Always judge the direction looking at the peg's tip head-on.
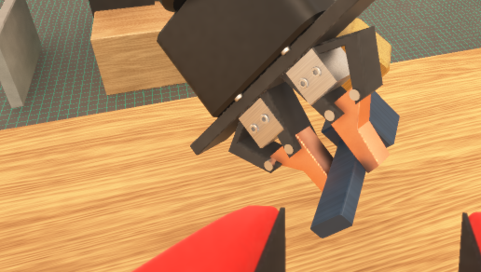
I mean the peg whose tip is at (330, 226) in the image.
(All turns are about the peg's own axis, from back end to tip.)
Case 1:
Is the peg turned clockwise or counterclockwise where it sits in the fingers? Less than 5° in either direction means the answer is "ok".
clockwise
